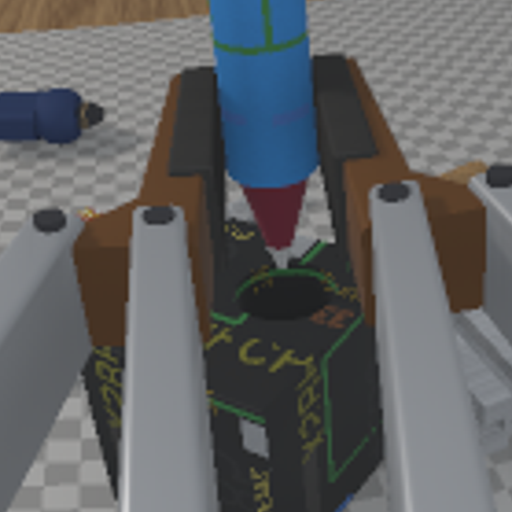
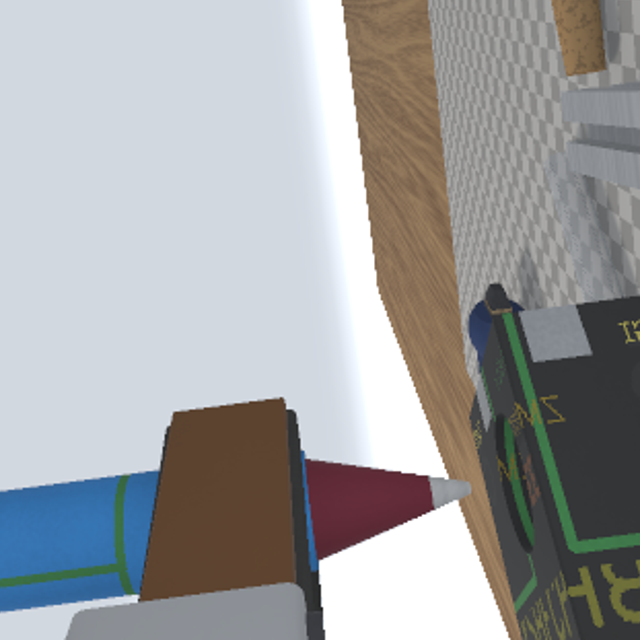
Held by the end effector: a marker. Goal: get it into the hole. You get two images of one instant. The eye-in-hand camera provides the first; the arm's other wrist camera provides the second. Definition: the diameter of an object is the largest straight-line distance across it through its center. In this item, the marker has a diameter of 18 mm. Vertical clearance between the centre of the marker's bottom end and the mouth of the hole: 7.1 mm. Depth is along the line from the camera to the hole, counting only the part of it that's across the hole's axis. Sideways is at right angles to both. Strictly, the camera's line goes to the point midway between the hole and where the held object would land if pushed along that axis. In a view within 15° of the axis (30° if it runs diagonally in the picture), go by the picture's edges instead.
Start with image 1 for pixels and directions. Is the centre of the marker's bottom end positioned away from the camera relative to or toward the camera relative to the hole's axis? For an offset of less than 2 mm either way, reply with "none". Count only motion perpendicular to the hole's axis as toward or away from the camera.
none
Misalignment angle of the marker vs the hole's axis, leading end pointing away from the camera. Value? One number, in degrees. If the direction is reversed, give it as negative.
0
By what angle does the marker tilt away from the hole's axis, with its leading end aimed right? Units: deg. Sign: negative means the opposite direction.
0
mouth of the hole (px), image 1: [285, 290]
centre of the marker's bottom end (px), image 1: [282, 266]
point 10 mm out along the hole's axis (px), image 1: [281, 255]
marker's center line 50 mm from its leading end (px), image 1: [262, 60]
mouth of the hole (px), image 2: [513, 480]
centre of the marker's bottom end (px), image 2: [470, 487]
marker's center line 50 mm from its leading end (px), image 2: [166, 528]
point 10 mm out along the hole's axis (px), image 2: [452, 489]
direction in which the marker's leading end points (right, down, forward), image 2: [0.99, -0.13, -0.01]
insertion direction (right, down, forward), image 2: [0.99, -0.13, -0.01]
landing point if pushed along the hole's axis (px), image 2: [513, 481]
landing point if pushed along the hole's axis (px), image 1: [284, 291]
